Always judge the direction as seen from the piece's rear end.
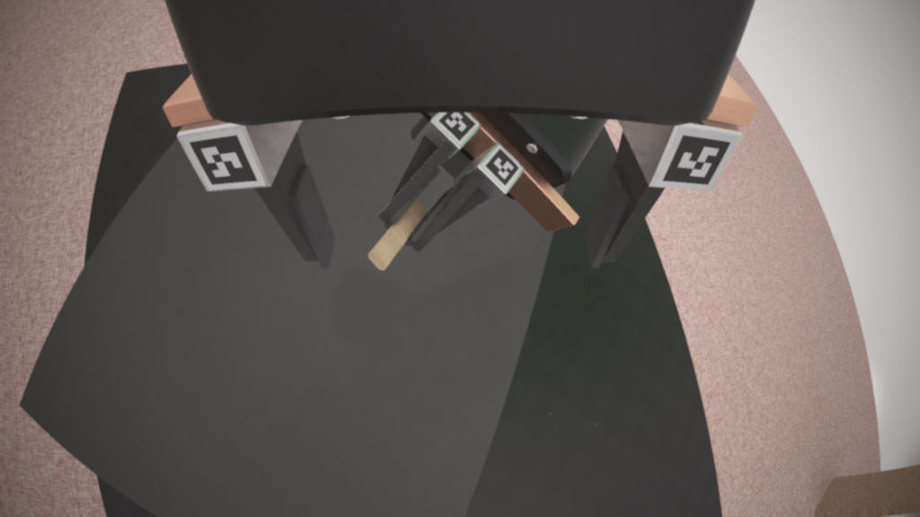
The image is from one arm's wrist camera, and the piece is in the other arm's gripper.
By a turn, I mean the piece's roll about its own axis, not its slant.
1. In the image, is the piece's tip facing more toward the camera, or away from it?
Toward
